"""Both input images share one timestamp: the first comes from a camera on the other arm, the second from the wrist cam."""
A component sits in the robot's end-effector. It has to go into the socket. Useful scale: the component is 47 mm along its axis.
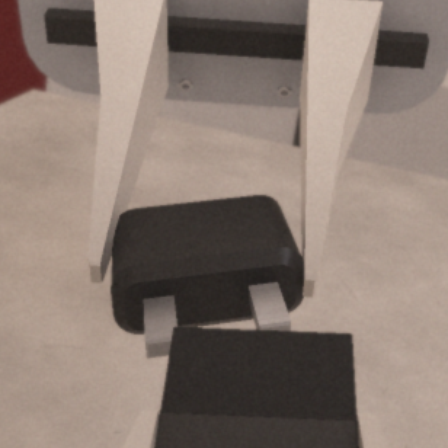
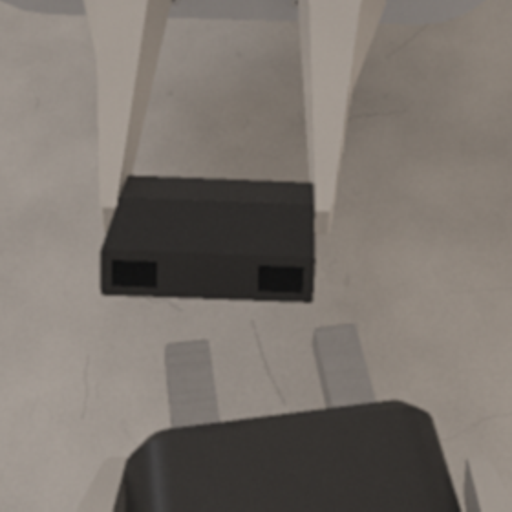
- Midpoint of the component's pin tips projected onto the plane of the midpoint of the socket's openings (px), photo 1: (217, 364)
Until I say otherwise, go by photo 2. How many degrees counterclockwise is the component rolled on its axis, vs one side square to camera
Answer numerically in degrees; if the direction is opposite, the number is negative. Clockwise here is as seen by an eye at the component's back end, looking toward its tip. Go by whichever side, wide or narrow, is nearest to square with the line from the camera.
-10.6
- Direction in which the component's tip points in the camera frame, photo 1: [0.17, 0.26, -0.95]
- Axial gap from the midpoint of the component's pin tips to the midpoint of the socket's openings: 5 mm
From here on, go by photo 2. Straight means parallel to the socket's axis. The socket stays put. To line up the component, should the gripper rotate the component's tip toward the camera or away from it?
Rotate the tip 20.1° away from the camera.
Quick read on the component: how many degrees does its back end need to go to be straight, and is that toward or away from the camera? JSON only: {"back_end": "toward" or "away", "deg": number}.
{"back_end": "toward", "deg": 20.1}
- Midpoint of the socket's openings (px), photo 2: (207, 276)
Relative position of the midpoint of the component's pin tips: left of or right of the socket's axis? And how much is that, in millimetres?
Right, 9 mm
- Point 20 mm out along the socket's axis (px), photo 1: (266, 256)
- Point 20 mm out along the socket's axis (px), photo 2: (194, 361)
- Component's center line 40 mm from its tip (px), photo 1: (201, 241)
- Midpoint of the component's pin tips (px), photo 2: (260, 339)
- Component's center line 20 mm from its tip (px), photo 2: (284, 469)
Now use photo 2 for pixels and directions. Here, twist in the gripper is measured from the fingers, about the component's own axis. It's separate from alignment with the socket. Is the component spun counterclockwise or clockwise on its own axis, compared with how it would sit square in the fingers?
Clockwise
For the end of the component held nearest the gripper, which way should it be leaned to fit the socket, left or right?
left
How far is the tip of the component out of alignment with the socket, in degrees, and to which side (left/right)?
12.9 degrees, left
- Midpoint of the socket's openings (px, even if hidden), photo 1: (262, 343)
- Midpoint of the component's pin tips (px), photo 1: (219, 341)
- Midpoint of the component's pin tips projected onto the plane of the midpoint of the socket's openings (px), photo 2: (261, 319)
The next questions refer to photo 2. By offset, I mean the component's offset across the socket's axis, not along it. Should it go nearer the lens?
Yes
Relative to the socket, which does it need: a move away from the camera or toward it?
toward
